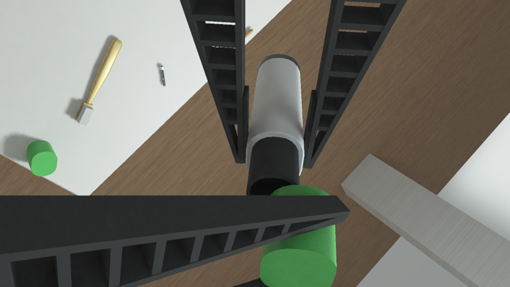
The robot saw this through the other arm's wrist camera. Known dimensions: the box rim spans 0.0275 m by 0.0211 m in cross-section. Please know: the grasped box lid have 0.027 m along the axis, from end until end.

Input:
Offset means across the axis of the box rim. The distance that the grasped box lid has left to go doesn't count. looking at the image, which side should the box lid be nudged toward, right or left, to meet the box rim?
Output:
left

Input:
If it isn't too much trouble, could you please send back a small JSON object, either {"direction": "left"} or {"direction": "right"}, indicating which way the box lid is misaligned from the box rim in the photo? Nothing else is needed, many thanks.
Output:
{"direction": "right"}

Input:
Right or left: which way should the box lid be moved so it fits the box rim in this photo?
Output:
left

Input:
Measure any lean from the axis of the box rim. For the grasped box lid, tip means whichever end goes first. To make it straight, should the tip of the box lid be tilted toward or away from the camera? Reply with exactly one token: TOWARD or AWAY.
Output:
AWAY

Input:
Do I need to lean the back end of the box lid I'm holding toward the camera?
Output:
Yes.

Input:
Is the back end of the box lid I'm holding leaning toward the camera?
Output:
No.

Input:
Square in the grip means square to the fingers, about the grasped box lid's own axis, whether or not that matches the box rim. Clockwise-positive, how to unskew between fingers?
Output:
+12°

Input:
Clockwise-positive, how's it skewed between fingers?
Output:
-12°

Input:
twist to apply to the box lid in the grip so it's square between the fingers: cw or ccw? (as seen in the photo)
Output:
cw

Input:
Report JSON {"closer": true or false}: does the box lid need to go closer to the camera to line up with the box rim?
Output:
{"closer": true}

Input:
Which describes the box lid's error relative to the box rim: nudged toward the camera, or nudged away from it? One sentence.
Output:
It's nudged away from the camera.

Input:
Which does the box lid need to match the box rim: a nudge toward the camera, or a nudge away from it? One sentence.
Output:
It needs a nudge toward the camera.

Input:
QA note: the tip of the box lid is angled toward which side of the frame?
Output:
Right

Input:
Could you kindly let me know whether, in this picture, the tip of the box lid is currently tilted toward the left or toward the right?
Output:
The tip is tilted toward the right.
